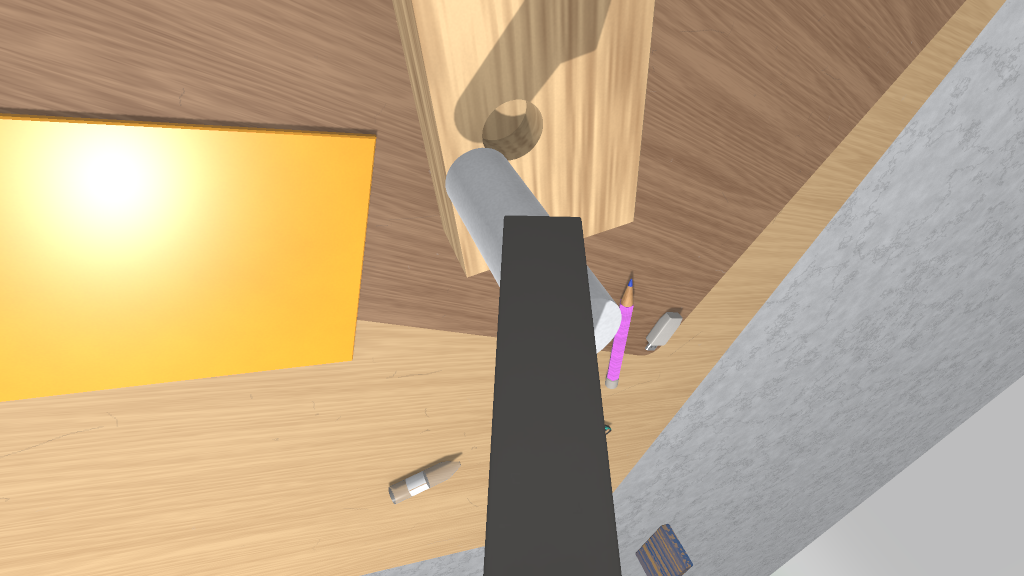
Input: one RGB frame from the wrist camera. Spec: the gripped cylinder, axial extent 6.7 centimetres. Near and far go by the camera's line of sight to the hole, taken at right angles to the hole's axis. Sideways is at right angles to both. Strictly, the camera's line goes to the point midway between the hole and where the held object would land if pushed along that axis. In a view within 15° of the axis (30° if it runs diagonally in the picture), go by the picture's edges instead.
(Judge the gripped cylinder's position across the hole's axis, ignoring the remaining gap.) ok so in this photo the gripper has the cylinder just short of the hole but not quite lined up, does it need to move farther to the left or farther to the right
farther to the right
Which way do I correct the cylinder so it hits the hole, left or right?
right
